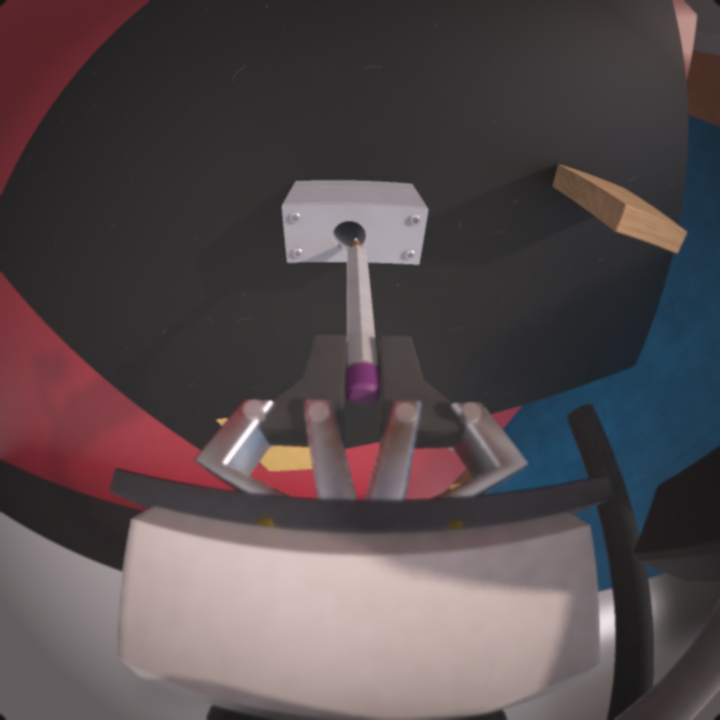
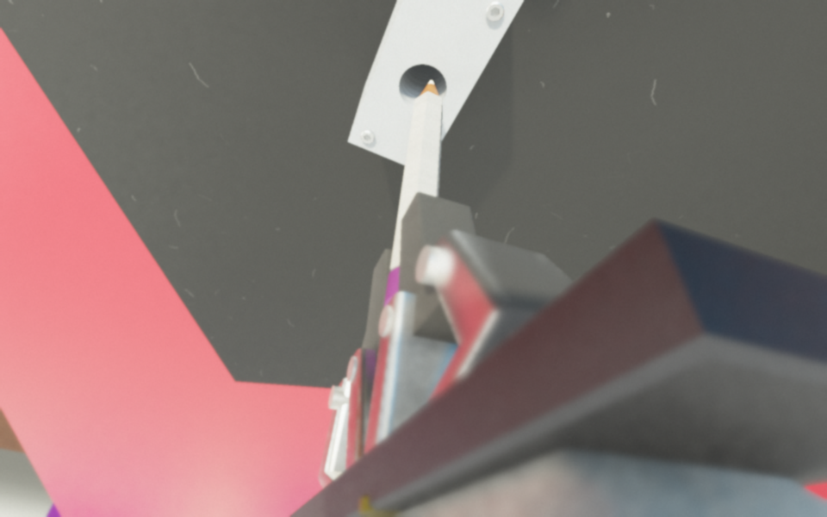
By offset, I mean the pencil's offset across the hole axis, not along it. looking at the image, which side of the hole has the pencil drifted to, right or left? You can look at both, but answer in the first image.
right
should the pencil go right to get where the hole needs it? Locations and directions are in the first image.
no
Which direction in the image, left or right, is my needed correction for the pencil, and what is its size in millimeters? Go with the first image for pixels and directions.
Left, 3.0 mm
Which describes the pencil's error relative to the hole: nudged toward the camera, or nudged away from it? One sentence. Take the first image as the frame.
It's nudged away from the camera.
